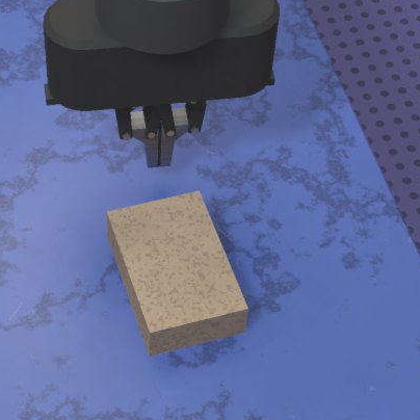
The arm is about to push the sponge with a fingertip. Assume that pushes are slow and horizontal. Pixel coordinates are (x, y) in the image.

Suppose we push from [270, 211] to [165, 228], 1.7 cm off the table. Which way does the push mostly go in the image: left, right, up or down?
left

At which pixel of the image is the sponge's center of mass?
[174, 271]

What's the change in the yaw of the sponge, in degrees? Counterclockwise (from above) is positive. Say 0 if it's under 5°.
33
